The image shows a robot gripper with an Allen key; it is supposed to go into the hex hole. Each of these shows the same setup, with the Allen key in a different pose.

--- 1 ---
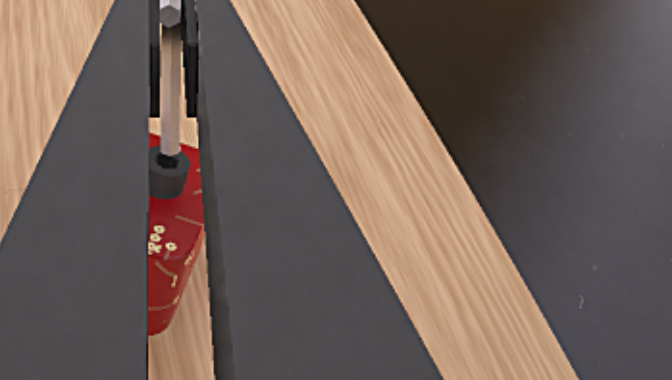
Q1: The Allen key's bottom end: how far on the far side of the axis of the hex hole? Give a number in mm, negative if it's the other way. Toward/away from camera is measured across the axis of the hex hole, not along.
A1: 1.5
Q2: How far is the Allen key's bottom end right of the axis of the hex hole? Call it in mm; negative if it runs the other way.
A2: 0.2
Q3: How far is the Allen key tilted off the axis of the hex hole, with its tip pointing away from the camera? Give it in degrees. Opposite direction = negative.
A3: -2
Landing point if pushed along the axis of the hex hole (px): (168, 155)

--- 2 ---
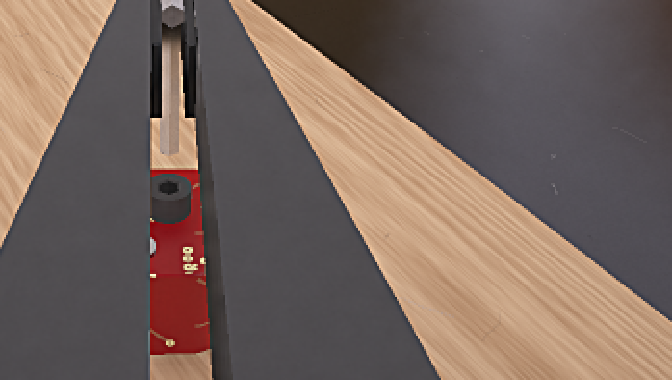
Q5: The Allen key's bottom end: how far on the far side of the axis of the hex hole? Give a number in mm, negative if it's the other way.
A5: -2.2
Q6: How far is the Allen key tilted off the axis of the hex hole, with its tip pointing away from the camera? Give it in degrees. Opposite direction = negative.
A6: 0
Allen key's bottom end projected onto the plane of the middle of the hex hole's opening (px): (168, 193)

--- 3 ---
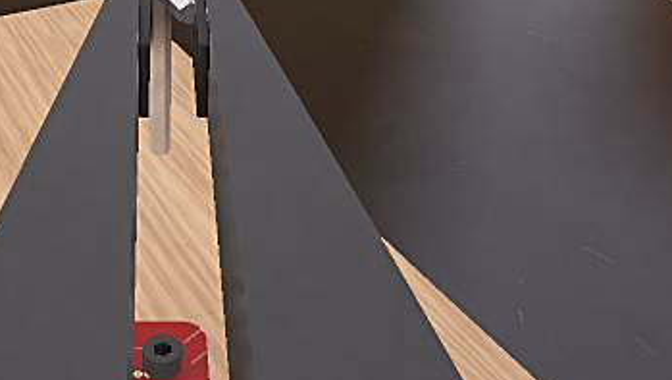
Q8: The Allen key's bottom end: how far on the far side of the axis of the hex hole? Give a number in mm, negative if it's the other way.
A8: 3.0
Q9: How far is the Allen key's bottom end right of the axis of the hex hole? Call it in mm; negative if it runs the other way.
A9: -0.8
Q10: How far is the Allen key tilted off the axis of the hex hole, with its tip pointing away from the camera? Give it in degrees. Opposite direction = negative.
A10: 0
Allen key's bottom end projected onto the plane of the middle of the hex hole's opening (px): (158, 338)

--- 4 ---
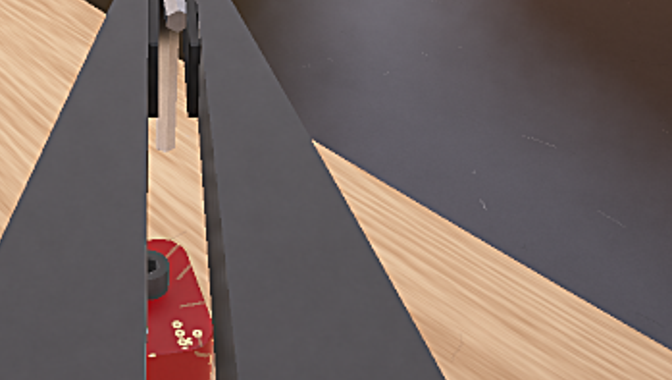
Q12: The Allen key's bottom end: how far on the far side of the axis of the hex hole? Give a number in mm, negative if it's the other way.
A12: 5.3
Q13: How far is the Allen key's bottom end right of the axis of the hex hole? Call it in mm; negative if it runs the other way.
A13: 3.5
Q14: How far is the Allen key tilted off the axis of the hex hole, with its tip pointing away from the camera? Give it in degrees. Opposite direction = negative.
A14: 3
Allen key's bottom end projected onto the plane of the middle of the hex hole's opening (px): (164, 247)

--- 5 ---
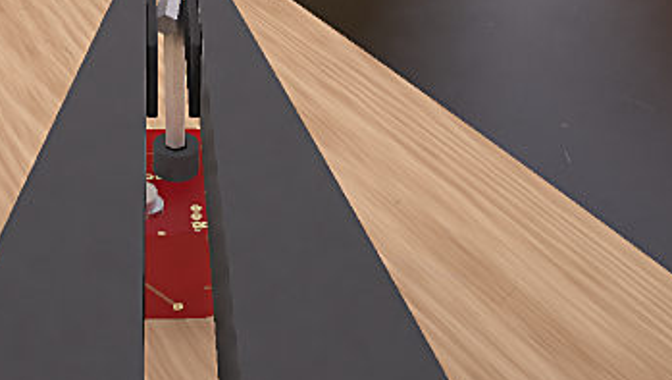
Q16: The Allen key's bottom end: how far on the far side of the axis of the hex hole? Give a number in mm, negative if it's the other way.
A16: -0.1
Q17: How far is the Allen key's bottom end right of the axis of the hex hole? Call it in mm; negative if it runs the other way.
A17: -0.1
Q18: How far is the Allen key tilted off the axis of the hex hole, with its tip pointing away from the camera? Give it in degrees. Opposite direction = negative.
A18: 5
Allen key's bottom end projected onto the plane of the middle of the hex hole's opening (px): (175, 144)
